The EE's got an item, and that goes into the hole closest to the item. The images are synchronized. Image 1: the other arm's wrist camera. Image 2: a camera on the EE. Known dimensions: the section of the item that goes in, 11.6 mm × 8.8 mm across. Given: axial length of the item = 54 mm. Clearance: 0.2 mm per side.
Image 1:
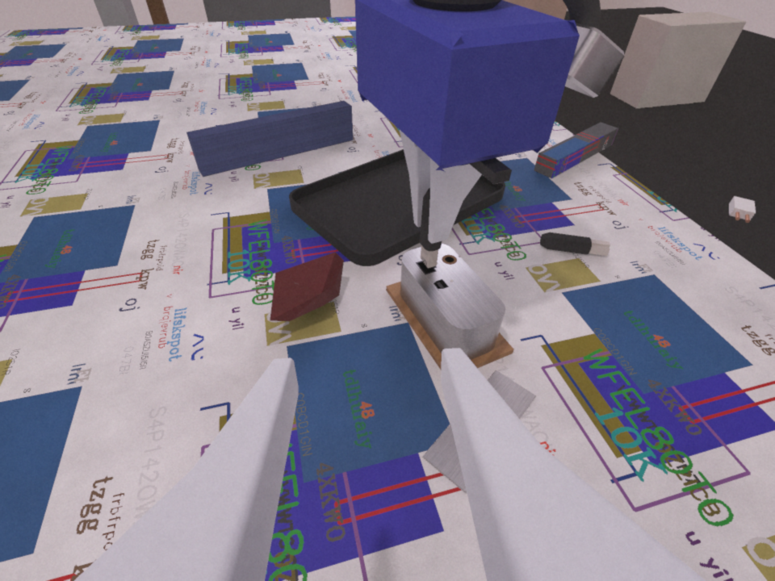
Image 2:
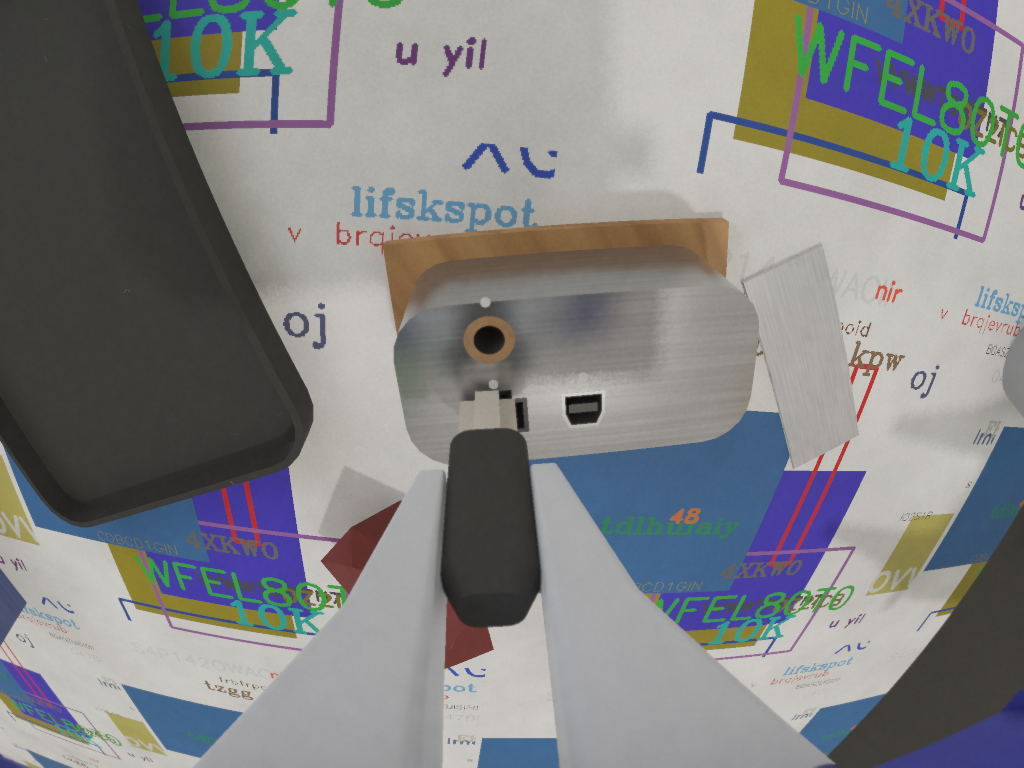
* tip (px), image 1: (428, 262)
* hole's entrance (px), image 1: (425, 266)
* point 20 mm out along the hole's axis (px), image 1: (428, 243)
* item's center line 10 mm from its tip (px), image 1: (429, 250)
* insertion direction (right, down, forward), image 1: [-0.02, 0.72, 0.69]
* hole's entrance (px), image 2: (496, 417)
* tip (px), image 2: (488, 412)
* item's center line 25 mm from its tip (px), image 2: (489, 484)
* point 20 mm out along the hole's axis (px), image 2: (499, 471)
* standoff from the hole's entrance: 2.1 mm
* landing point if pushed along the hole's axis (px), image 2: (488, 407)
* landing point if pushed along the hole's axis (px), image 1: (428, 264)

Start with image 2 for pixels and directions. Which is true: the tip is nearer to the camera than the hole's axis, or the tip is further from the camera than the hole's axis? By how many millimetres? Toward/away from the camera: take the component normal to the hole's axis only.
2.6 mm nearer

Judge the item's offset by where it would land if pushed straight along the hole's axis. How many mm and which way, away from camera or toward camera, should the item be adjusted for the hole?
2.6 mm away from the camera.

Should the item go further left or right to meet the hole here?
right

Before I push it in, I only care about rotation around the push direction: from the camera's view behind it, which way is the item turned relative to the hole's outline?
Clockwise

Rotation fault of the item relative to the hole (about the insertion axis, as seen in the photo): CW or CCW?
CW

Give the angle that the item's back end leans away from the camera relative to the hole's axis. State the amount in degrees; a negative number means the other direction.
0.0

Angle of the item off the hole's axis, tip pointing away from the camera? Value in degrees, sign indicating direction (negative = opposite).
0.0
